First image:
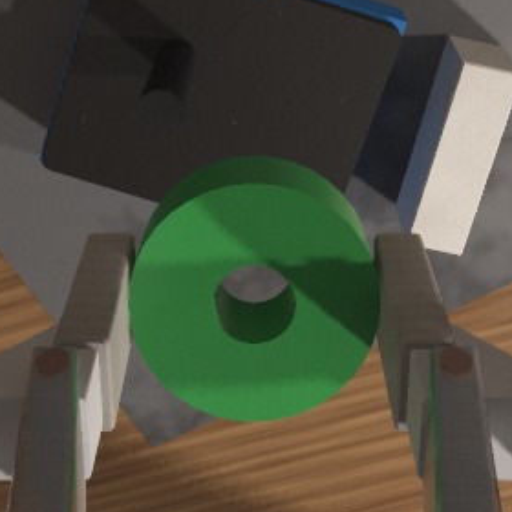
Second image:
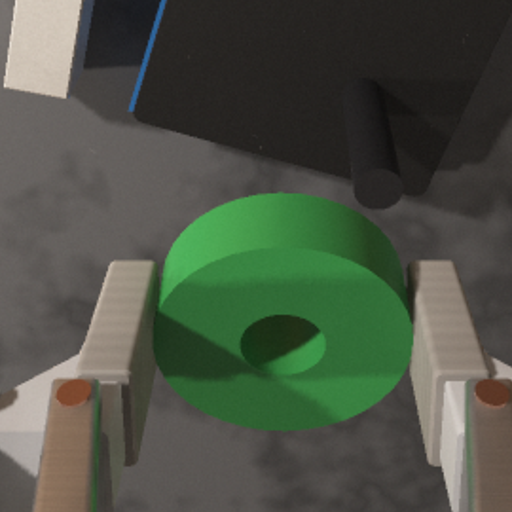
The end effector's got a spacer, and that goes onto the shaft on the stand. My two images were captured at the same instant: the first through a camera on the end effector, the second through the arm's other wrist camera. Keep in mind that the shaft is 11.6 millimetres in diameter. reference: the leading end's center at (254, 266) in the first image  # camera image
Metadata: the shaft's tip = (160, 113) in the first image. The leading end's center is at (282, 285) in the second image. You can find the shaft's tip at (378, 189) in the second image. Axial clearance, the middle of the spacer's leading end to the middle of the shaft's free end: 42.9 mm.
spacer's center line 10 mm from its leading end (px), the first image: (254, 296)
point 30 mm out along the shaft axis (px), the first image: (142, 171)
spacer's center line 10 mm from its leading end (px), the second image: (282, 333)
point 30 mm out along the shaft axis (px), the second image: (395, 286)
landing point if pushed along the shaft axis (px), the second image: (282, 144)
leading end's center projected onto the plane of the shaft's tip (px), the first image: (254, 162)
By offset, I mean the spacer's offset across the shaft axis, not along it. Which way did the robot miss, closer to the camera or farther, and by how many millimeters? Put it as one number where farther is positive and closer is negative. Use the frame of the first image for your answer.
+9.1 mm
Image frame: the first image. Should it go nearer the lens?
Yes
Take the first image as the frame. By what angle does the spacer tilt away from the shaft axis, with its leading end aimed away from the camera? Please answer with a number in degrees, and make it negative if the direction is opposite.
3
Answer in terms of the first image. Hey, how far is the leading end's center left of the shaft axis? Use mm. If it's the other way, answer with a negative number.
-23.8
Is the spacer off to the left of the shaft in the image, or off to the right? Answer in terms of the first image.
It's off to the right.
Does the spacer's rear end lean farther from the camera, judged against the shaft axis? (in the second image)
yes
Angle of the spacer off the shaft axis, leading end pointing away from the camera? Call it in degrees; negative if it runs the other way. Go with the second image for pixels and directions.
-3
